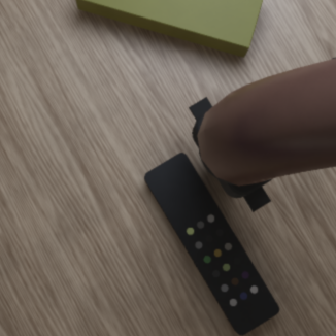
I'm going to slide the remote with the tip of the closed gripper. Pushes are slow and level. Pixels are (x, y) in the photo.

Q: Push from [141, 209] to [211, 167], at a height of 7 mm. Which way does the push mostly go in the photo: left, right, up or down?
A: right

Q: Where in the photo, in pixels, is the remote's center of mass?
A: [210, 242]

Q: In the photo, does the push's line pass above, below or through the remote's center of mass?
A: Above it

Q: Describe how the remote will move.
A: It slides, and turns clockwise by about 40° (seen from above).
